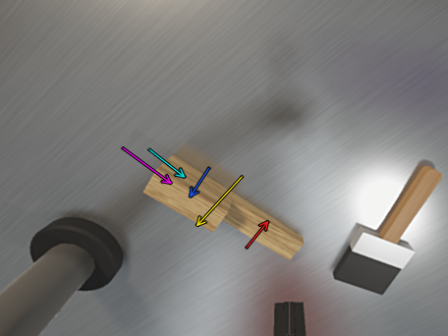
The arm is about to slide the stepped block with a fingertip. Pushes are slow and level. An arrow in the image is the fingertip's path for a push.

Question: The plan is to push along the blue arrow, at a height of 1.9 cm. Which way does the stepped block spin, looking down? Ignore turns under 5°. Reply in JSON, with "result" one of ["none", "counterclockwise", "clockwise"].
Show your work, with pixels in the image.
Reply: The push goes from (209, 168) to (190, 196).
In the image, it goes mostly down.
The center of mass is at (215, 204).
The push's line passes left of the center of mass.
Pushing down, left of the center of mass, turns it counterclockwise.
Answer: {"result": "counterclockwise"}
